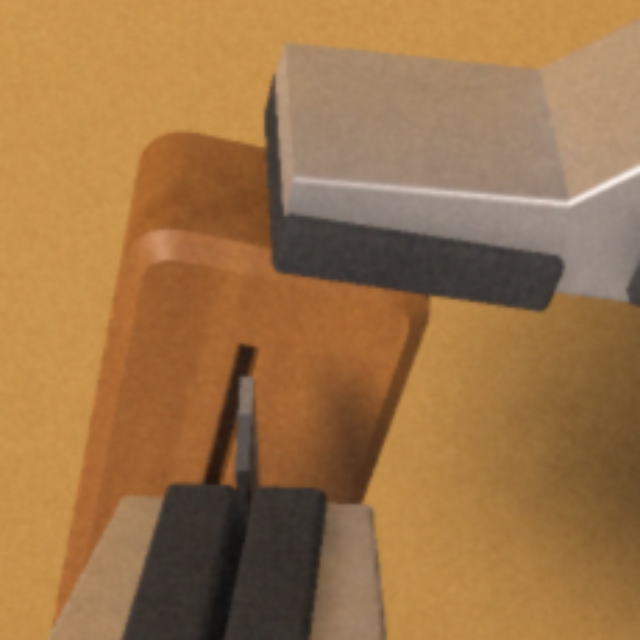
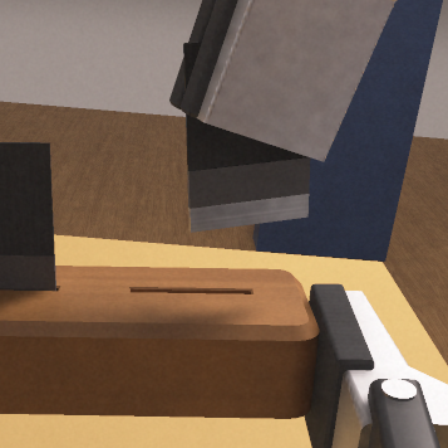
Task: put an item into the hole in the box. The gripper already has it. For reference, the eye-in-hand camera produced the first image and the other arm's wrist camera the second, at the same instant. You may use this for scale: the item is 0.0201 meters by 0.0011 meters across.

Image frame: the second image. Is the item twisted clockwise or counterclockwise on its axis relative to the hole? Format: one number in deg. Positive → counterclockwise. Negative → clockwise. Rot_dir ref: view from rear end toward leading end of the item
13.8
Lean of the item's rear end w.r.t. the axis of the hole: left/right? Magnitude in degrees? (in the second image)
3.5° left
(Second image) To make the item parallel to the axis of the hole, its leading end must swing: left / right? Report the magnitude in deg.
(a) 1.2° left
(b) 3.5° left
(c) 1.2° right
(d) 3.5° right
b
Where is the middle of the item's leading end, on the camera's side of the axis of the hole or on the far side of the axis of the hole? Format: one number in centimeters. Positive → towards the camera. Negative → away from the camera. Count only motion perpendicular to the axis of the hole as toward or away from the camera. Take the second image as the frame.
0.0
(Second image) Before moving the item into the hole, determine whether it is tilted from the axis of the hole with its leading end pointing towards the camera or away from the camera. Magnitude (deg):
1.6° away
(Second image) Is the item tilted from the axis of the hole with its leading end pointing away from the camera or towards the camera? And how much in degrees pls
1.6° away
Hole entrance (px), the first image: [228, 429]
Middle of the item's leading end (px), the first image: [252, 458]
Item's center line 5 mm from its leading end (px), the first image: [250, 503]
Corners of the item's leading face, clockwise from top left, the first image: [240, 376], [253, 377], [263, 532], [252, 532]
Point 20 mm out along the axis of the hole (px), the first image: [214, 590]
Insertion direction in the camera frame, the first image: [0.00, -0.75, 0.66]
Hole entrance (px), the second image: [190, 290]
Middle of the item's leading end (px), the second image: [249, 223]
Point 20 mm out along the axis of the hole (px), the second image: [194, 175]
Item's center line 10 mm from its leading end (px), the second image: [249, 163]
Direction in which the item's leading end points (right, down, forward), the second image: [0.05, 0.89, 0.45]
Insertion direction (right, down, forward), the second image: [-0.01, 0.90, 0.43]
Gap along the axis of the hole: 1.2 cm
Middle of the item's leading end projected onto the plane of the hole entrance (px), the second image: [244, 294]
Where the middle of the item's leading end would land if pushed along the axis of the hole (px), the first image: [260, 360]
